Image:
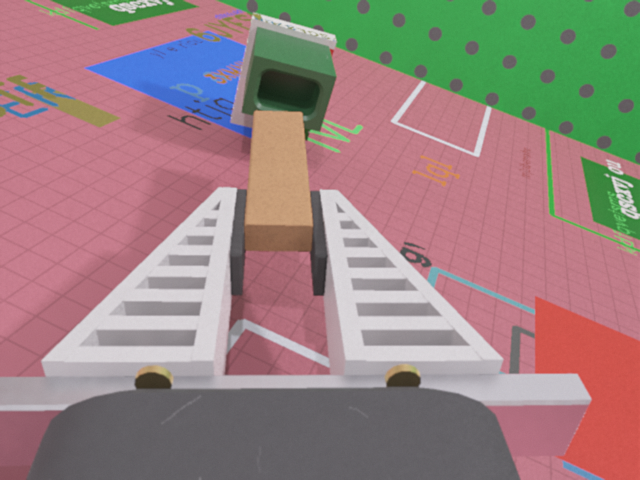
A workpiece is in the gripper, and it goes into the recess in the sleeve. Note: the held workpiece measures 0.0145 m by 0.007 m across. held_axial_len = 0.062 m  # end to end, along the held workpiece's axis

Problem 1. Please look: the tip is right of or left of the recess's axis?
left
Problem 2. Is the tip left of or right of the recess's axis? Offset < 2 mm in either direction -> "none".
left
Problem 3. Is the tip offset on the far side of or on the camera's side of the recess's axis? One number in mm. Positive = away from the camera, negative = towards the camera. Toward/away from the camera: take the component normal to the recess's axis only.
+1
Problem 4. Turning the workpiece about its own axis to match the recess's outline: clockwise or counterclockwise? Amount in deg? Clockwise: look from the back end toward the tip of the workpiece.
clockwise, 12.6°
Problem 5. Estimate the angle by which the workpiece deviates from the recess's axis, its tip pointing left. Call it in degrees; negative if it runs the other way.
0.0
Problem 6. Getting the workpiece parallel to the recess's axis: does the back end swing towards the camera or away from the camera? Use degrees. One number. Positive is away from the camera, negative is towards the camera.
0.0
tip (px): (278, 122)
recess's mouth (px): (288, 95)
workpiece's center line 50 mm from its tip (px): (278, 209)
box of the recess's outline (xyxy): [256, 72, 320, 117]
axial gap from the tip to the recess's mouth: 19 mm
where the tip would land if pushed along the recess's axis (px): (277, 99)
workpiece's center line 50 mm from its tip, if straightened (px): (278, 209)
